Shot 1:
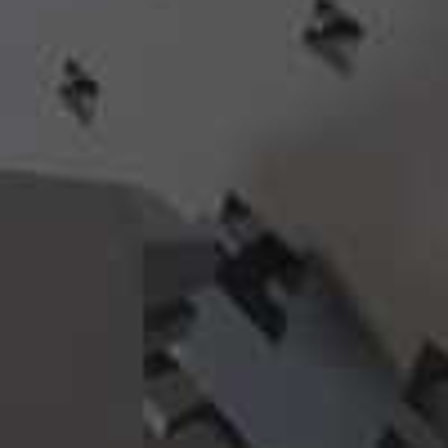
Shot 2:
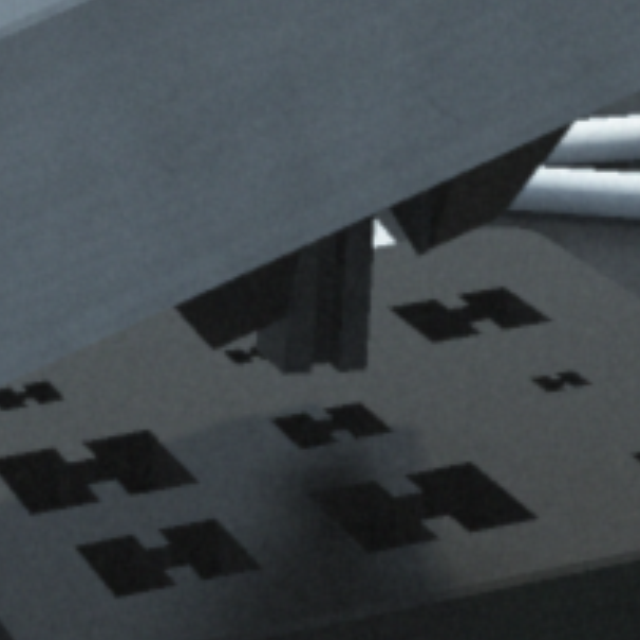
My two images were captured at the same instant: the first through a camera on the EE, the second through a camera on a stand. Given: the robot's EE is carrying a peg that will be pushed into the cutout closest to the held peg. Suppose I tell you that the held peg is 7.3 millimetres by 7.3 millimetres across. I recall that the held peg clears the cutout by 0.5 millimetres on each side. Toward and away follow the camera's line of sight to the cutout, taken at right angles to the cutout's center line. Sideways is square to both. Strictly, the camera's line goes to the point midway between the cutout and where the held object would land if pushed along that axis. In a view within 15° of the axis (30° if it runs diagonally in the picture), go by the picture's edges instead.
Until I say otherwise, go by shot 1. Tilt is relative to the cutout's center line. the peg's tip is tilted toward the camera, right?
no
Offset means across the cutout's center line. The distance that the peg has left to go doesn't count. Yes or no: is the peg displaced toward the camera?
No
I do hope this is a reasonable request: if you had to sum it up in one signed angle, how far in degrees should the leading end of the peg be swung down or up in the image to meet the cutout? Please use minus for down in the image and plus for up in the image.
+4°
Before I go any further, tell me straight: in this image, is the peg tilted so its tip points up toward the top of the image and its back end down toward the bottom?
No
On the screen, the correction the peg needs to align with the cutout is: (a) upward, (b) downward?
(b) downward
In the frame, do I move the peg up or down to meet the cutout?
down
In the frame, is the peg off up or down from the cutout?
up
